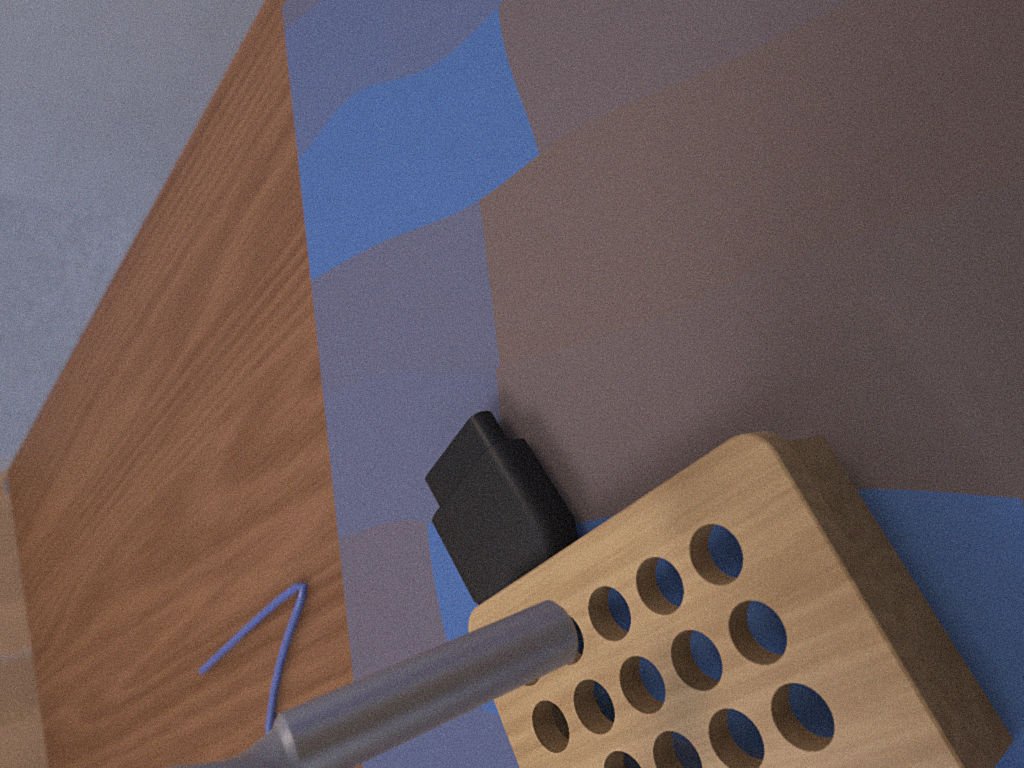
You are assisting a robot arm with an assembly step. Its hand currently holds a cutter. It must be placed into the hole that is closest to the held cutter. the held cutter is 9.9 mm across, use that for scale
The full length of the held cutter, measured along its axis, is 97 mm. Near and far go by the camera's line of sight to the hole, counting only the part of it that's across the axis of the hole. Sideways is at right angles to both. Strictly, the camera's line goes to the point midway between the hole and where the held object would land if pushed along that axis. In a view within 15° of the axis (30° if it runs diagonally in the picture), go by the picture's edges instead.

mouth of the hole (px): x=659, y=585
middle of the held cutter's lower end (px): x=562, y=628
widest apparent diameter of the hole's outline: 60 px
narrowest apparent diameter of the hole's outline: 45 px
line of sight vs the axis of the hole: 38 degrees
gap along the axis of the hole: 24.8 mm
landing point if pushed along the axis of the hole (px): x=655, y=594
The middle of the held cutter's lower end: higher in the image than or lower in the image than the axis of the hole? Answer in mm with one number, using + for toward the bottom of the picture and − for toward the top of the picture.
+1.1
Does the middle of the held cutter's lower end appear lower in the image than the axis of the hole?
yes
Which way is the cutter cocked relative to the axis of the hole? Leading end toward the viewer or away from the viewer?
toward
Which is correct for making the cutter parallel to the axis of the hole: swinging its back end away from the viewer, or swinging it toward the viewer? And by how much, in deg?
toward, 17 degrees
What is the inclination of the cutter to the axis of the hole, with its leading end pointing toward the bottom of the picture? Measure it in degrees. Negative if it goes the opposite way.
-3
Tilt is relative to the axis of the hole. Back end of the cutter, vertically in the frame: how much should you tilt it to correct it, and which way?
3°, up
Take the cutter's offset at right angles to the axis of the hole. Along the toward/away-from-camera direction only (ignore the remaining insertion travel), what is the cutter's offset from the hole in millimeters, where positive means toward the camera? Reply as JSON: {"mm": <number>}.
{"mm": -1.4}
